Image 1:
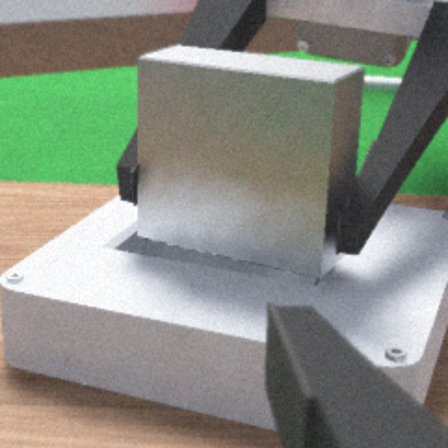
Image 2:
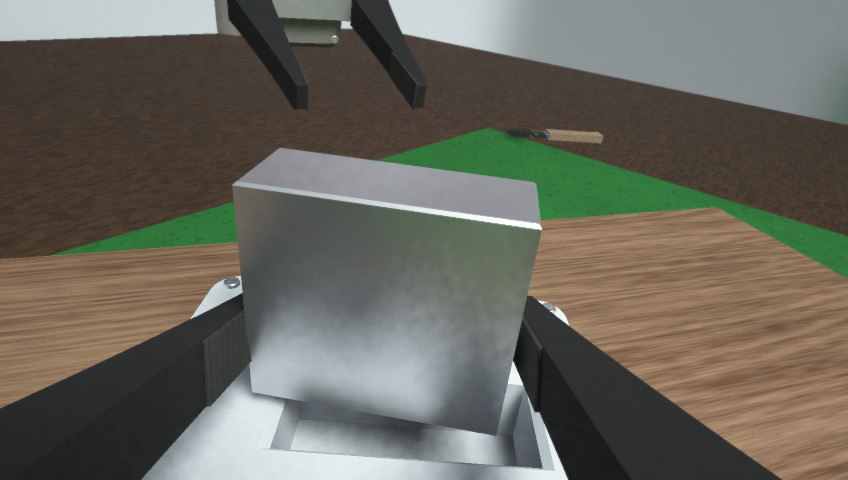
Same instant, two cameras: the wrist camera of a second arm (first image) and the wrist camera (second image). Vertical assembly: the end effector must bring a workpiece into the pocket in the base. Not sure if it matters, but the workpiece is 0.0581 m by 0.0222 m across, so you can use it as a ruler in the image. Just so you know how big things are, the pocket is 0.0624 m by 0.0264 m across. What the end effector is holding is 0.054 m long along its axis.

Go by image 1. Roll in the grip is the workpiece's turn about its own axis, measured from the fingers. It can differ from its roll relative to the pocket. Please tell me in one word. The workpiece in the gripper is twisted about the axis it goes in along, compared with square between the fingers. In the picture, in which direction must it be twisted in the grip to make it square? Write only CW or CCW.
CCW

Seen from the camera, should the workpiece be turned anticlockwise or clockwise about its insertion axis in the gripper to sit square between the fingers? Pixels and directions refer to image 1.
Anticlockwise

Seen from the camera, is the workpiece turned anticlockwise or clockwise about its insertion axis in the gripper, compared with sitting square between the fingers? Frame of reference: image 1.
Clockwise

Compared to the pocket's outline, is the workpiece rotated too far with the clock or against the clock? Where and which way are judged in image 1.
with

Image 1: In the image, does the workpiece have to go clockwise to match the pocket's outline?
No.

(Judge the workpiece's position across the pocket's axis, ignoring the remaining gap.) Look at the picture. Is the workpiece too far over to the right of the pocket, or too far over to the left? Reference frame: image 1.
right

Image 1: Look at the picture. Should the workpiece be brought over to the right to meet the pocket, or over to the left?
left

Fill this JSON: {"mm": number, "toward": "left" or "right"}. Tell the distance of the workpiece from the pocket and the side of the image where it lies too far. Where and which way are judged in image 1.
{"mm": 5.9, "toward": "right"}

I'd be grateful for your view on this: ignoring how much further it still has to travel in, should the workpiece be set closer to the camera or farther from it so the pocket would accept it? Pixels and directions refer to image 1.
farther

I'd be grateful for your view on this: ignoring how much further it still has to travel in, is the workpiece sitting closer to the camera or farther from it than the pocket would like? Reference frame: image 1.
closer

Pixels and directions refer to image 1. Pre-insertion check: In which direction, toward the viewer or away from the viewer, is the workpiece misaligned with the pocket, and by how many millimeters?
Toward the viewer, 6.6 mm
